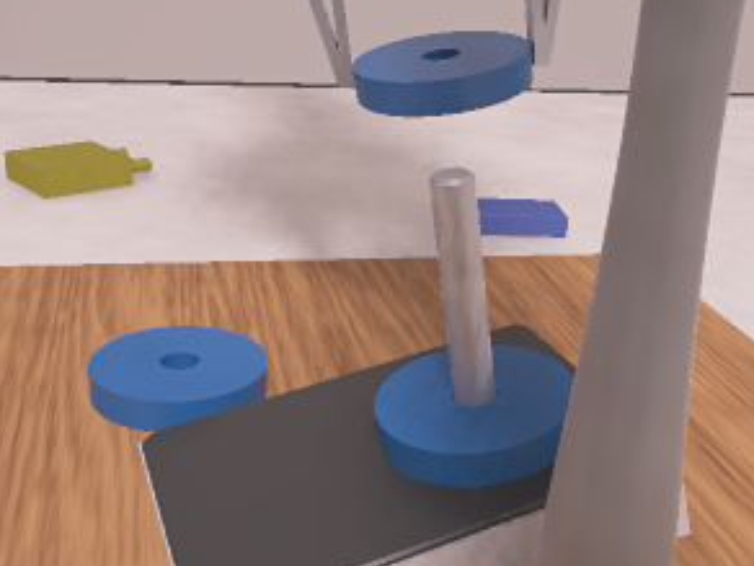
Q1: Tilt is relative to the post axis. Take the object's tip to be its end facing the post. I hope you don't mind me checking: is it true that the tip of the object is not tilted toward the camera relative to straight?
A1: Yes

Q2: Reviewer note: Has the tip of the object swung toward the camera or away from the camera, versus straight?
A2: The tip has swung 2° away from the camera.

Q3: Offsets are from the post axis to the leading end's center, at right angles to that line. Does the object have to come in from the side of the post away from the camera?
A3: Yes
